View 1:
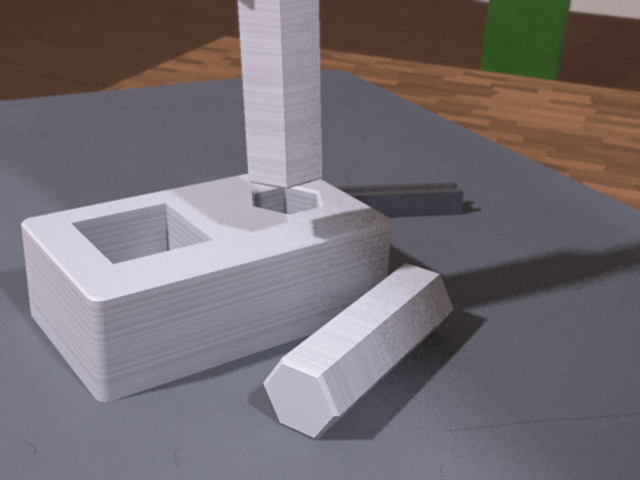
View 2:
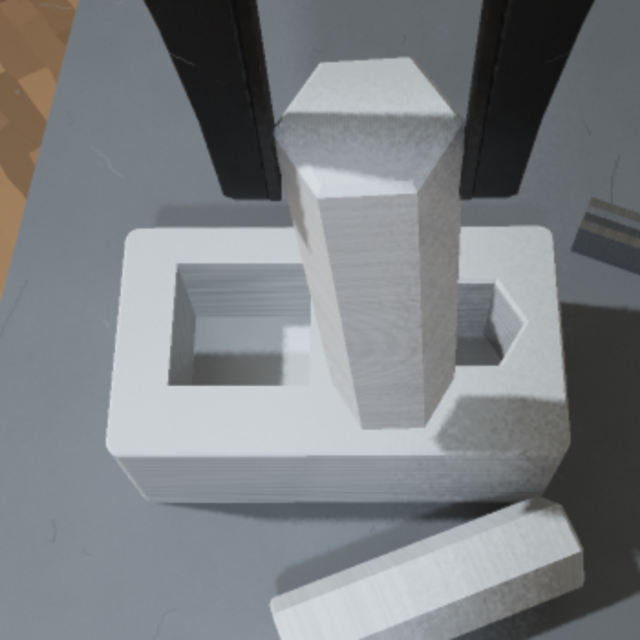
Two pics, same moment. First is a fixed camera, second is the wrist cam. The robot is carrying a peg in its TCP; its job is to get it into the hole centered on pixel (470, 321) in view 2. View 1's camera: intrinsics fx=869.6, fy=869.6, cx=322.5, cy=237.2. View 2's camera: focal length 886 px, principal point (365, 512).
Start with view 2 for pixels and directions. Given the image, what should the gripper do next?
Tilt the peg's upper end 4 deg right, pivoting on its leading end. Move the peg 1.47 cm right and 2.85 cm away from the camera. Then slide it straight in.
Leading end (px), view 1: (284, 174)
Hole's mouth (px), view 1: (286, 198)
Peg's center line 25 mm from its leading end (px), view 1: (281, 92)
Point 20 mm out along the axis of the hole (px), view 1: (288, 142)
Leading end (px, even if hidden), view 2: (393, 382)
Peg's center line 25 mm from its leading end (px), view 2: (386, 316)
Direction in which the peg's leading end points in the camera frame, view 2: [0.08, 0.32, 0.94]
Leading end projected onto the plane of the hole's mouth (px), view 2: (391, 425)
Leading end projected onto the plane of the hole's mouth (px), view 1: (282, 239)
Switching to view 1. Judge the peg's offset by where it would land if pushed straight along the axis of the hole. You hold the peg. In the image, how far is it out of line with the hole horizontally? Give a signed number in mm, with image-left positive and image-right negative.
+1.0 mm
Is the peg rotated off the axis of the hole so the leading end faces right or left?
Right
